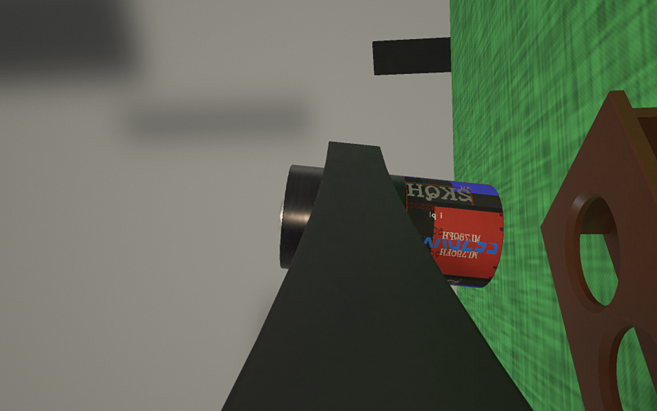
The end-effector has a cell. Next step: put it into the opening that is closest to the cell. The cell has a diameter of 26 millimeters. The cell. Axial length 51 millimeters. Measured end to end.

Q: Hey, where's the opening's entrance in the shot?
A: (588, 250)

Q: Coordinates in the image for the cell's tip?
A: (483, 236)

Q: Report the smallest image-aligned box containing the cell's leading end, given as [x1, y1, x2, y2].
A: [466, 184, 505, 288]

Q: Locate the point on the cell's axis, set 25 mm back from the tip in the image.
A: (385, 226)

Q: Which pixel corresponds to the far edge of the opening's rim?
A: (567, 250)

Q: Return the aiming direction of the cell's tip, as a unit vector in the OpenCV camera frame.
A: [0.99, 0.10, 0.01]

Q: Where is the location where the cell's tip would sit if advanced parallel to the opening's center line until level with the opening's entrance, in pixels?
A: (588, 236)

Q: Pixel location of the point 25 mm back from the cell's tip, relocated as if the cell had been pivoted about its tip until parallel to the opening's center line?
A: (383, 235)

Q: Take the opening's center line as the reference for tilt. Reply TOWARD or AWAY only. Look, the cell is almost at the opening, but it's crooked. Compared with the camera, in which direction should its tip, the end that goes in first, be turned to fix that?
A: TOWARD

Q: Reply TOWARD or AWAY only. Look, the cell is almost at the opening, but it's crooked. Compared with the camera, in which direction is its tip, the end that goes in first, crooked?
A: AWAY

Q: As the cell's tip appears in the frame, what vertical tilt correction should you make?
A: Tip tilted up

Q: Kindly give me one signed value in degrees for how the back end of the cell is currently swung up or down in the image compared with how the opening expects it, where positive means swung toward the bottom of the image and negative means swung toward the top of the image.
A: -5°

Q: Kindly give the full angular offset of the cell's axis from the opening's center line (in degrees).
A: 10°
